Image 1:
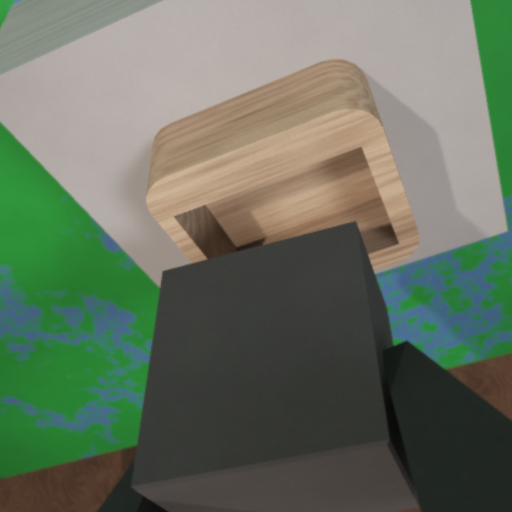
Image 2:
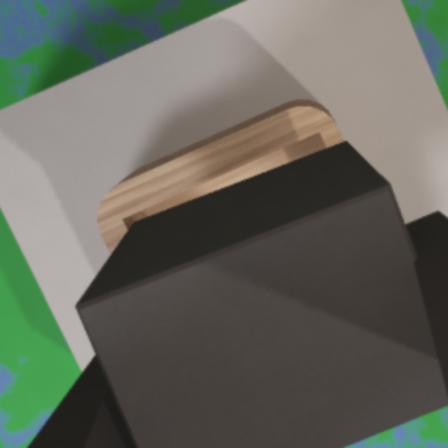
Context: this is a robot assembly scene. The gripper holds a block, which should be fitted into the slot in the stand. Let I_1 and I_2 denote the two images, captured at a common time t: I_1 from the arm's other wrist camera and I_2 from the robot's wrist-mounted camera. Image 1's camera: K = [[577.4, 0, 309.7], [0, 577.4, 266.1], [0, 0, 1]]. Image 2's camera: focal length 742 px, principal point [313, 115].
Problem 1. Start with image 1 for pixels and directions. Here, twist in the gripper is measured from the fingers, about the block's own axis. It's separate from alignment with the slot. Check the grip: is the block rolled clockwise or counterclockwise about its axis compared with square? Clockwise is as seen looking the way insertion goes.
Clockwise

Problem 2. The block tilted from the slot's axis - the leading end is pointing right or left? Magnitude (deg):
Right, 3.1°

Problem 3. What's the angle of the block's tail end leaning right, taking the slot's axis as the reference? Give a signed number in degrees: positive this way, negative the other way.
-3.1

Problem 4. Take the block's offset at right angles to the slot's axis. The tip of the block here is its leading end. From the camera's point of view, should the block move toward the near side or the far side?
Toward the near side.

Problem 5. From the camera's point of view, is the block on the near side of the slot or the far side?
The far side.

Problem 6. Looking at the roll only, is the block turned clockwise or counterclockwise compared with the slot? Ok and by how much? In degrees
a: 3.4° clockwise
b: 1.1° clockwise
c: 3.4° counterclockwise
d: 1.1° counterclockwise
a

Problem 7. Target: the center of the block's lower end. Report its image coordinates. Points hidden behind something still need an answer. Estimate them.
[280, 288]

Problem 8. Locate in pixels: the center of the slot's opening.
[292, 230]

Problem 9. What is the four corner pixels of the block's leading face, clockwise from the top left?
[166, 269], [353, 221], [383, 304], [222, 341]

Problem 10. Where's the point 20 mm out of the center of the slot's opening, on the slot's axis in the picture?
[298, 280]

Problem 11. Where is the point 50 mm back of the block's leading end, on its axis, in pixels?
[285, 454]

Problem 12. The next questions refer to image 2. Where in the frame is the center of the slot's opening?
[253, 246]

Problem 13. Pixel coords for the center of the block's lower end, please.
[269, 254]

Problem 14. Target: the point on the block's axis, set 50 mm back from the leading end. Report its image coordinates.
[275, 331]

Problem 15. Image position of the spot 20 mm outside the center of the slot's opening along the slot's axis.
[249, 269]

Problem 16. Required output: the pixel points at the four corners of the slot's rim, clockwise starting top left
[122, 219], [319, 131], [382, 273], [189, 358]

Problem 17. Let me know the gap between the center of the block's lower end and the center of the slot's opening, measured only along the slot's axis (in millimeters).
19.8 mm

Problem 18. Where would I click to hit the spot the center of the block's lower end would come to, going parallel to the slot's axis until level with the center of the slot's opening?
[271, 233]

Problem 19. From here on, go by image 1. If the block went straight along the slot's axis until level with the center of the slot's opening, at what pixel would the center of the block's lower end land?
[276, 239]
